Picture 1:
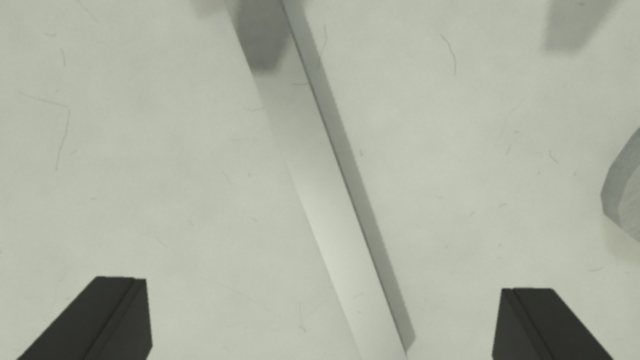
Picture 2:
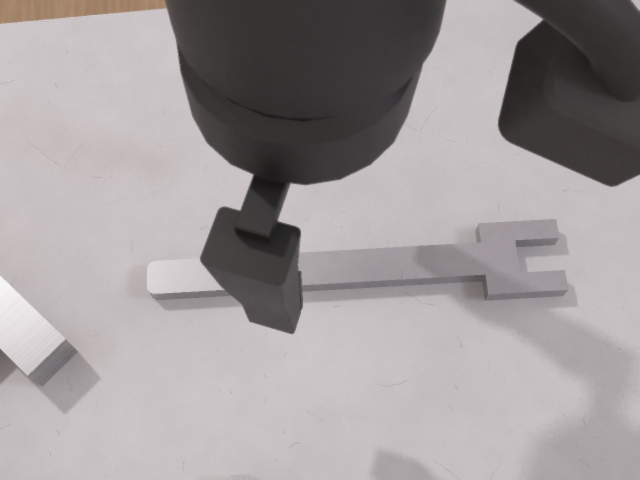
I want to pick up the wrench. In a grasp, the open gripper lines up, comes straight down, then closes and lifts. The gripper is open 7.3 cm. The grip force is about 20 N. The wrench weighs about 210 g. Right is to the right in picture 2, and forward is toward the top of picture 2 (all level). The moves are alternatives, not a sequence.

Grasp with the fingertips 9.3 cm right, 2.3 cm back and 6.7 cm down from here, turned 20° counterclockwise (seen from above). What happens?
A finger hits the wrench on the way in.

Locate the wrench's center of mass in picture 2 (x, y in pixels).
(374, 268)

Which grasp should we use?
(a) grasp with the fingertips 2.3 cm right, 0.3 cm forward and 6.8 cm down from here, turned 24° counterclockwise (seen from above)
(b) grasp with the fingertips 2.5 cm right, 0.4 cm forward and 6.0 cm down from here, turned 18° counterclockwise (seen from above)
(a)

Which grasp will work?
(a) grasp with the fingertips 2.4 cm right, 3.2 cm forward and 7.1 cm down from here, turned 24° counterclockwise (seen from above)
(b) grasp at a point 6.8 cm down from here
(b)
